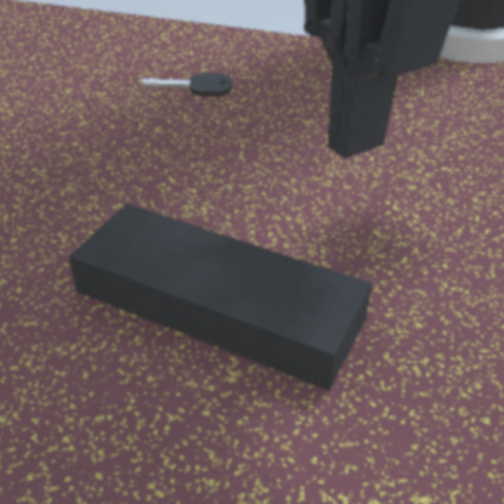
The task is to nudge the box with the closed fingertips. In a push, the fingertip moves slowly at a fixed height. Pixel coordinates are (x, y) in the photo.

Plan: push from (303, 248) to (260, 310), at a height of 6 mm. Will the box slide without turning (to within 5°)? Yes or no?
No
